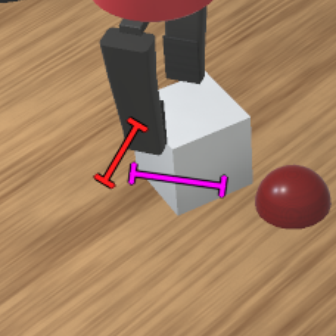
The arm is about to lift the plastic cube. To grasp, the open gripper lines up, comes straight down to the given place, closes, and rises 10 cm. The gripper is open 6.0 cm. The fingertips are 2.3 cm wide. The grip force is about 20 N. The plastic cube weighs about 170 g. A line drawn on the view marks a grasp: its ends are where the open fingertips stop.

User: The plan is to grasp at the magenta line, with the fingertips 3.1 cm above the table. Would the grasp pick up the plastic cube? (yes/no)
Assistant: no
